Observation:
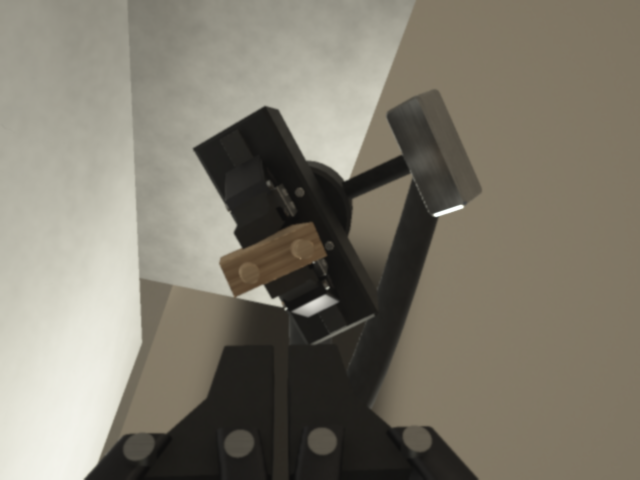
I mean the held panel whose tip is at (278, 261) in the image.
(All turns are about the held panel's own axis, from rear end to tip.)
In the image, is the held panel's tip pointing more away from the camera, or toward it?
toward
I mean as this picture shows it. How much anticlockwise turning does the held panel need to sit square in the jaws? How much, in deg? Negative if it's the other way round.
6.0
